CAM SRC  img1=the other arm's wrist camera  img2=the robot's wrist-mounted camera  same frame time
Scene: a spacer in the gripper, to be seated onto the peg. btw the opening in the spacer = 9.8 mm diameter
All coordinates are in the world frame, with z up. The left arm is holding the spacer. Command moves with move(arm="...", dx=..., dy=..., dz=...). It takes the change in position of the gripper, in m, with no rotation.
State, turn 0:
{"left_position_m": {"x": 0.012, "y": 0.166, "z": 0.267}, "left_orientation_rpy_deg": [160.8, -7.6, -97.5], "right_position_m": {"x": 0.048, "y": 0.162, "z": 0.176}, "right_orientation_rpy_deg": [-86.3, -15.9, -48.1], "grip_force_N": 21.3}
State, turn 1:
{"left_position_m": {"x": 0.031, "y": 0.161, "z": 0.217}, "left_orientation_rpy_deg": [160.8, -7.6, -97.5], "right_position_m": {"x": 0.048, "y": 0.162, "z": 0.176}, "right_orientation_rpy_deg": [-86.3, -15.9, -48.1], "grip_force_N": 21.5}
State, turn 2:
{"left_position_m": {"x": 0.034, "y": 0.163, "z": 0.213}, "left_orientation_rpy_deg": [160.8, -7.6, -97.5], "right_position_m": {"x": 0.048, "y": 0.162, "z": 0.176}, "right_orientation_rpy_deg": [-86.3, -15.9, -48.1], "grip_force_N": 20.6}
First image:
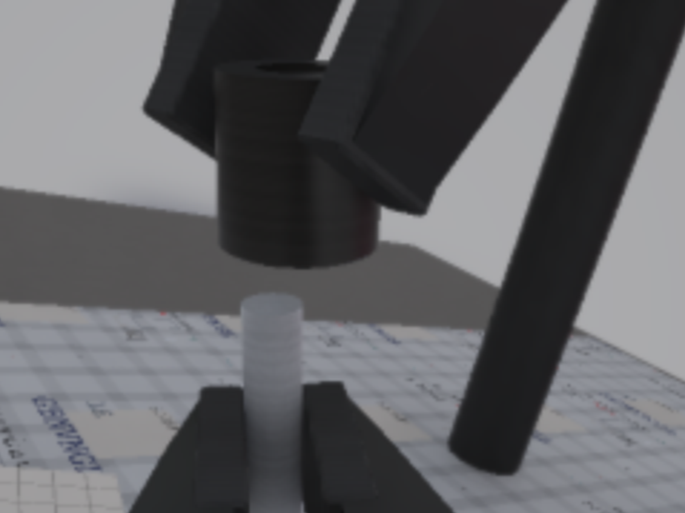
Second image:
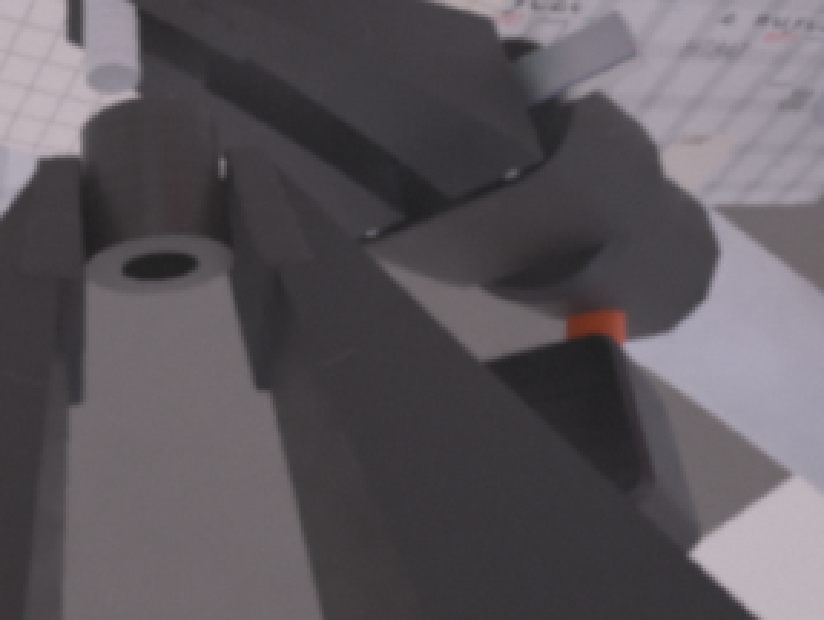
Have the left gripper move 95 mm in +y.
move(arm="left", dx=0.000, dy=0.095, dz=0.000)
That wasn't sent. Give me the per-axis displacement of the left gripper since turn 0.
{"x": 0.022, "y": -0.003, "z": -0.054}
